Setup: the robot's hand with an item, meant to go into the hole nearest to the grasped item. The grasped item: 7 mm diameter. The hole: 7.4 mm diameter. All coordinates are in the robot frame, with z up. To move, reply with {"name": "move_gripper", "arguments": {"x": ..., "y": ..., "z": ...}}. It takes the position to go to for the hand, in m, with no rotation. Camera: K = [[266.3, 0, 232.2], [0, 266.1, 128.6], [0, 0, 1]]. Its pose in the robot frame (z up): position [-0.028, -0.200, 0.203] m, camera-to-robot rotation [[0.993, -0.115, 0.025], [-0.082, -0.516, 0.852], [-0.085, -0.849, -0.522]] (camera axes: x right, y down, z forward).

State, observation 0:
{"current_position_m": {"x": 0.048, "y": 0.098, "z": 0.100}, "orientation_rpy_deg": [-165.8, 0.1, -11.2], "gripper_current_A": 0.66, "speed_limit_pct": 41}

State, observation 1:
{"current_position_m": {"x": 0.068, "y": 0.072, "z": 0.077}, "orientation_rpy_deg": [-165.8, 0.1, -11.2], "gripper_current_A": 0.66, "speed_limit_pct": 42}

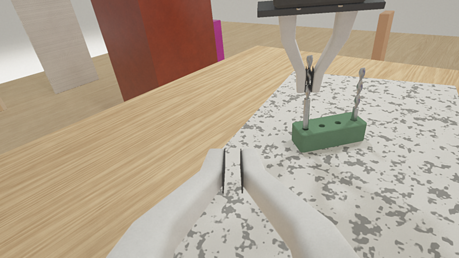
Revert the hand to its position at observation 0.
{"name": "move_gripper", "arguments": {"x": 0.048, "y": 0.098, "z": 0.100}}

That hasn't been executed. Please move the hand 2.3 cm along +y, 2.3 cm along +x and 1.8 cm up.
{"name": "move_gripper", "arguments": {"x": 0.091, "y": 0.095, "z": 0.095}}
